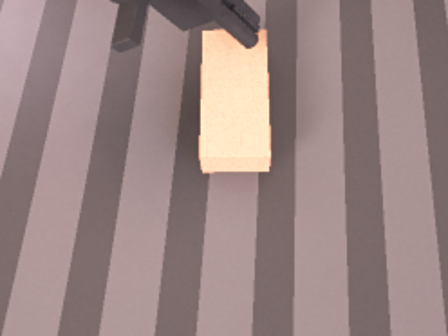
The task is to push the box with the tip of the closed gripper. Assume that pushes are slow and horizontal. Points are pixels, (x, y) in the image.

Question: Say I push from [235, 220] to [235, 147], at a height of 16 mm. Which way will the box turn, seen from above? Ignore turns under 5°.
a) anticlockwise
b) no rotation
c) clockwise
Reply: b
